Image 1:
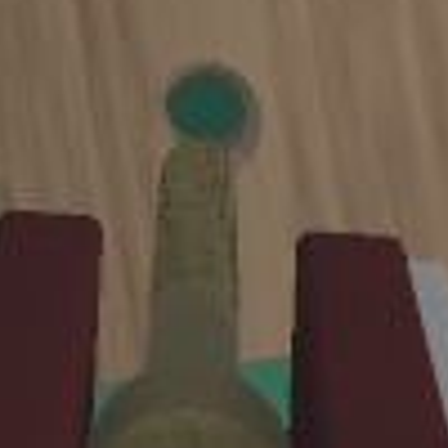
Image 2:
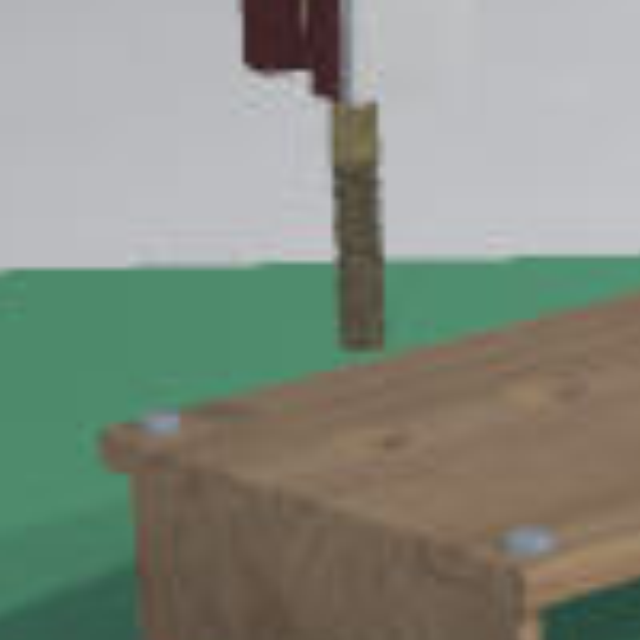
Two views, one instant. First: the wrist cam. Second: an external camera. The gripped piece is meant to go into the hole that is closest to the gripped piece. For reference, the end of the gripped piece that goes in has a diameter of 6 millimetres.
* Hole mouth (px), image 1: (204, 120)
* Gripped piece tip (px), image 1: (197, 175)
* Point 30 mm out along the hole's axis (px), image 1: (201, 290)
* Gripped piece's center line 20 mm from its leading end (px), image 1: (194, 300)
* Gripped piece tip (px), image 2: (362, 347)
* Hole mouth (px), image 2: (368, 438)
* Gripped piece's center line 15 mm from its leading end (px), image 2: (357, 224)
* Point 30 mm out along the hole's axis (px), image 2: (358, 194)
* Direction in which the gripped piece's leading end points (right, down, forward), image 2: [0.04, 0.94, 0.34]
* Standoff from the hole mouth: 11.3 mm
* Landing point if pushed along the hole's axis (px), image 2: (366, 438)
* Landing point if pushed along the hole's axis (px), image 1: (199, 121)
